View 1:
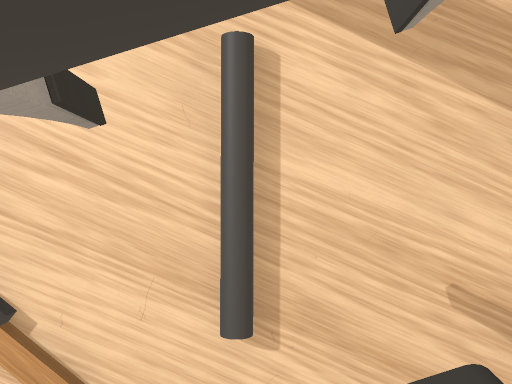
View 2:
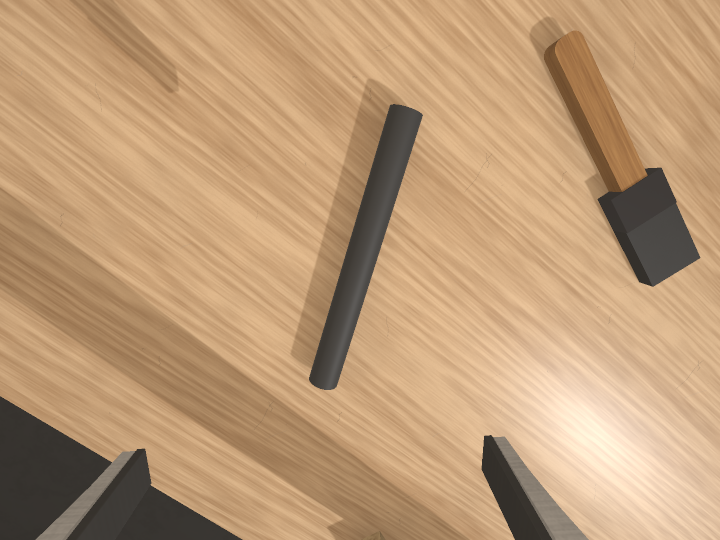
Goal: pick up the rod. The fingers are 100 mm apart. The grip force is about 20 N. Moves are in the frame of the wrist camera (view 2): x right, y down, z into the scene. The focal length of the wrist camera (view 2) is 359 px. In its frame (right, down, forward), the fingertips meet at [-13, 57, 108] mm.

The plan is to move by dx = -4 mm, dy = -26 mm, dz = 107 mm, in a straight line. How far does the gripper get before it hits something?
All the way

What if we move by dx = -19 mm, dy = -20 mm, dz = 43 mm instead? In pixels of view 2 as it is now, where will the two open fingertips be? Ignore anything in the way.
[164, 362] and [403, 354]

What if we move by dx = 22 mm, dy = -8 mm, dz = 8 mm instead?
[232, 426] and [538, 415]

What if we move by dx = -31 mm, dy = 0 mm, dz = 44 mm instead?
[135, 408] and [374, 400]

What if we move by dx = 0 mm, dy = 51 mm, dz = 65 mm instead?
[229, 496] and [436, 487]
